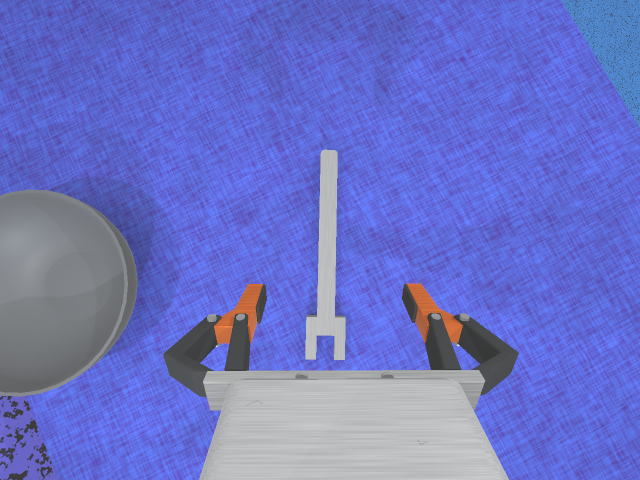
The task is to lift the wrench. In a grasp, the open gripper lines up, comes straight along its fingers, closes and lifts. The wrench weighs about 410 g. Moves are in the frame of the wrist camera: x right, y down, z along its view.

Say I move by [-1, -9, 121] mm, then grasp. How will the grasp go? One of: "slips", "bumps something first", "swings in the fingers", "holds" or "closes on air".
holds

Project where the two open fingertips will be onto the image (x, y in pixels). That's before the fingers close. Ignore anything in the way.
[287, 263] and [369, 262]

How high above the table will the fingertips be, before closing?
9 mm

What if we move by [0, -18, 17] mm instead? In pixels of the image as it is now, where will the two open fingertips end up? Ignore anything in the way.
[271, 261] and [395, 261]
